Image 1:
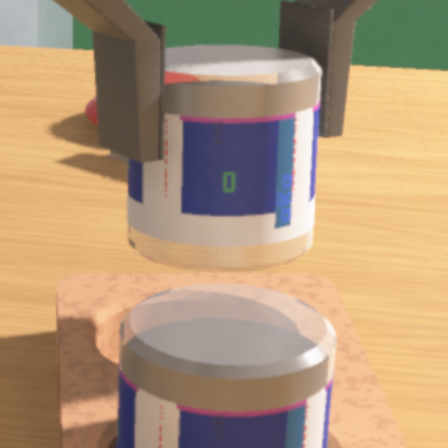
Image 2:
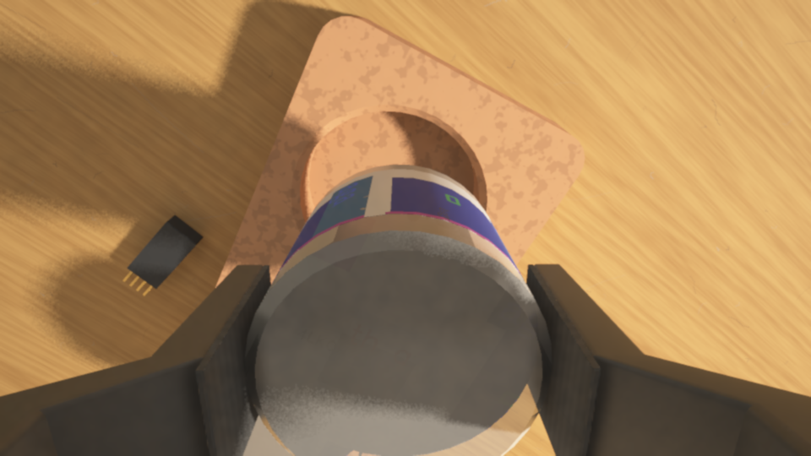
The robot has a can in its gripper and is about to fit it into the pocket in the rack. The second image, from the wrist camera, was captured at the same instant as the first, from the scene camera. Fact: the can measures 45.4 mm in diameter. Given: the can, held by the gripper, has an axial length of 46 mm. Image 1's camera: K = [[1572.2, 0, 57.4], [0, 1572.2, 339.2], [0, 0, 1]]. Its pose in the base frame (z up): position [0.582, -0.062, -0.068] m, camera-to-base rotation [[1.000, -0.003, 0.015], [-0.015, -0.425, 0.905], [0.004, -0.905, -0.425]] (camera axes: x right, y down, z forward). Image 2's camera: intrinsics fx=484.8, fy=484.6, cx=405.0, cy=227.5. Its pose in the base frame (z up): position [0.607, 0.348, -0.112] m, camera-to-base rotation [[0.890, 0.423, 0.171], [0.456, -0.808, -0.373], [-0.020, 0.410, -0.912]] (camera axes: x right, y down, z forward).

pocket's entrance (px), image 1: (193, 332)
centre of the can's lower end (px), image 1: (218, 247)
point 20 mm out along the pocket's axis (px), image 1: (197, 259)
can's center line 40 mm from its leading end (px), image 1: (223, 85)
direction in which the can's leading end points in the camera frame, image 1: [0.01, 0.94, 0.34]
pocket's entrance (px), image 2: (388, 204)
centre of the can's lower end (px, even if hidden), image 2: (399, 257)
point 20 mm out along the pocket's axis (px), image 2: (384, 234)
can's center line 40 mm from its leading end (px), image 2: (399, 357)
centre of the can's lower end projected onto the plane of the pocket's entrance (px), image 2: (401, 217)
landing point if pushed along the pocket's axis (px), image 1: (214, 335)

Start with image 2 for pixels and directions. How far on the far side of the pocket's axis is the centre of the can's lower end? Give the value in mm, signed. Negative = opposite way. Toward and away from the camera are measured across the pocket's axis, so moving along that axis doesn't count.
4

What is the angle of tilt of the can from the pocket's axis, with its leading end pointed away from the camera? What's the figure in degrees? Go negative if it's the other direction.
5

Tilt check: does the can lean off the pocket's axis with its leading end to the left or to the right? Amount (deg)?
left, 1 deg
